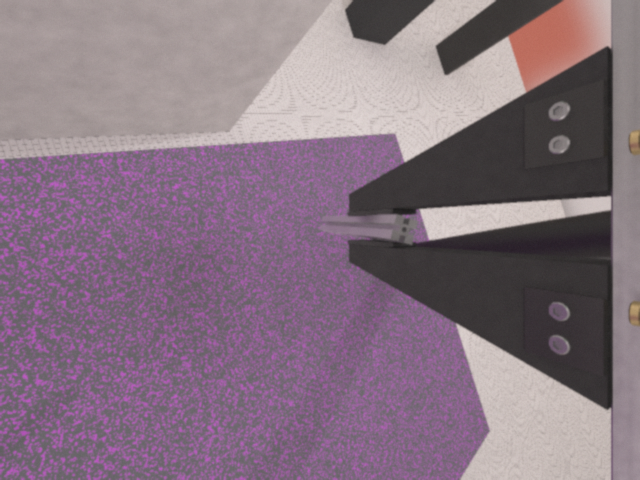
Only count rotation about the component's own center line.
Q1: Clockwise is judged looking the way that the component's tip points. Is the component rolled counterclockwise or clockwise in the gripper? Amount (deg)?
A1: 15° clockwise

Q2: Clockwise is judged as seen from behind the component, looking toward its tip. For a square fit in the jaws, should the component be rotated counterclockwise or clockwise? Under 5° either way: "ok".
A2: Counterclockwise
